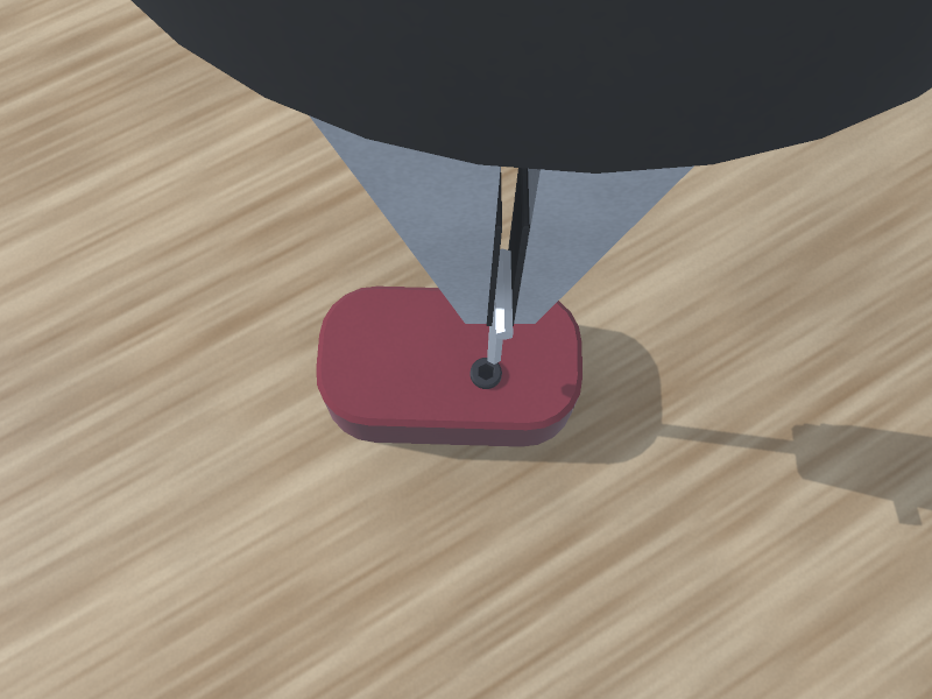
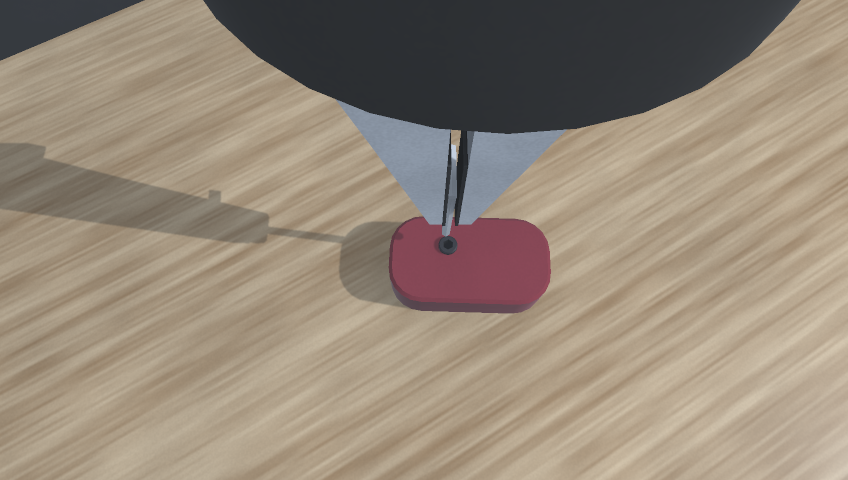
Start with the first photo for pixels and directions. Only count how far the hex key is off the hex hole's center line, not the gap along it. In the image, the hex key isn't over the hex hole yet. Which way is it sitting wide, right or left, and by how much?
Right, 1.3 mm
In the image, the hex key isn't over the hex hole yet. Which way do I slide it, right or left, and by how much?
Left, 1.3 mm
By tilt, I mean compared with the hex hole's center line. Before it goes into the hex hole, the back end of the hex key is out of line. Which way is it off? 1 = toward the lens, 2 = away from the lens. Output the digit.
2
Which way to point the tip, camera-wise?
Away from the camera.
